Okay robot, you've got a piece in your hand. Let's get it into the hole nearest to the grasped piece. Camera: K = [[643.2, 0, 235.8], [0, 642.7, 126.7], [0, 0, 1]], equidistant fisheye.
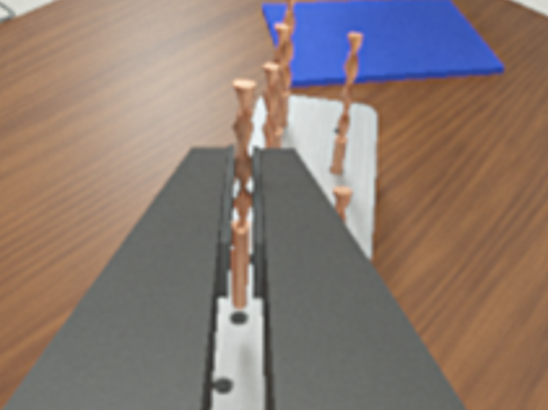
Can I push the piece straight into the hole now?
Yes. It's lined up and straight, so push it straight in.
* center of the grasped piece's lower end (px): [239, 304]
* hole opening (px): [239, 317]
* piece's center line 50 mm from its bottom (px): [243, 123]
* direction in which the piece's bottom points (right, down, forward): [-0.01, 0.78, 0.63]
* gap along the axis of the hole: 5.4 mm
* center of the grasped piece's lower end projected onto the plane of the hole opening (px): [239, 317]
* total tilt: 0°
